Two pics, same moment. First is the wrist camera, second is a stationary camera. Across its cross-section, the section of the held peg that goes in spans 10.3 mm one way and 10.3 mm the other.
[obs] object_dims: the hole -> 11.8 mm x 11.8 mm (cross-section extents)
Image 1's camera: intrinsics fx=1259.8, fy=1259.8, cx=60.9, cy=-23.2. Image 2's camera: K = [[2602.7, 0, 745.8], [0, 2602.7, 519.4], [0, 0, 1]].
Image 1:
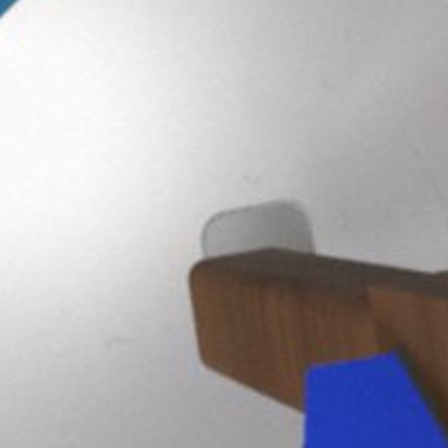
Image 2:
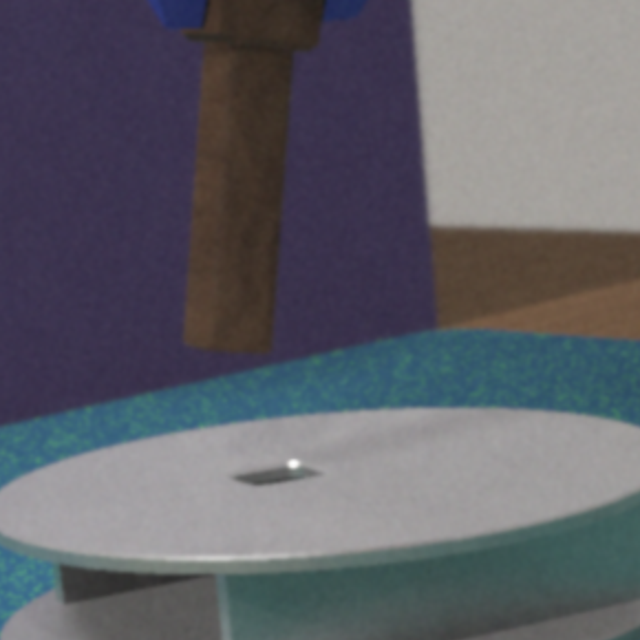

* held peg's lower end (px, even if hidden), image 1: (243, 307)
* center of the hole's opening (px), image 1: (265, 264)
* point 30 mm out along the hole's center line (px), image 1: (336, 303)
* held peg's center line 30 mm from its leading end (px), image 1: (394, 353)
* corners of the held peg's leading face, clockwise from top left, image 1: (189, 266), (280, 250), (296, 348), (204, 366)
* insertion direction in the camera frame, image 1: [-0.04, 0.11, 0.99]
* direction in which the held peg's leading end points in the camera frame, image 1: [-0.22, 0.15, 0.97]
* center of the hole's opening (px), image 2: (277, 473)
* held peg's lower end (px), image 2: (227, 349)
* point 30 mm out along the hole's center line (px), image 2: (258, 265)
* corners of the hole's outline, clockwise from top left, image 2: (222, 473), (297, 460), (333, 472), (257, 485)
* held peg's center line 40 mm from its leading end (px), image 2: (248, 61)
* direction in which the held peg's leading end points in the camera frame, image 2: [-0.10, 0.99, 0.13]
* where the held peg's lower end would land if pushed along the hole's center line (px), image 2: (240, 480)
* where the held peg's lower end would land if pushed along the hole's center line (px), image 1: (211, 282)
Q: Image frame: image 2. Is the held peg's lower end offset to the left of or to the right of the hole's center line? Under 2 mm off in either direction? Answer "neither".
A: left
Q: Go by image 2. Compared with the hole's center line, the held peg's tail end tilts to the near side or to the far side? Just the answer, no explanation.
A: far side
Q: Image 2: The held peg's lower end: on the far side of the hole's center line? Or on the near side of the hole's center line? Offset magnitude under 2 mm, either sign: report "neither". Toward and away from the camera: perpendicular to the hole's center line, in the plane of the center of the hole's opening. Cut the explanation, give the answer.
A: near side
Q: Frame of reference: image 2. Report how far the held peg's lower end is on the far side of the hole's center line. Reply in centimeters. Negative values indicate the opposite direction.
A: -0.32
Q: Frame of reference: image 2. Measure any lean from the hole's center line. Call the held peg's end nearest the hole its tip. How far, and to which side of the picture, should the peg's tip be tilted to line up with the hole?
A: 9° to the right
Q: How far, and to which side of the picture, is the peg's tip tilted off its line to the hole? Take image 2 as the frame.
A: 9° to the left
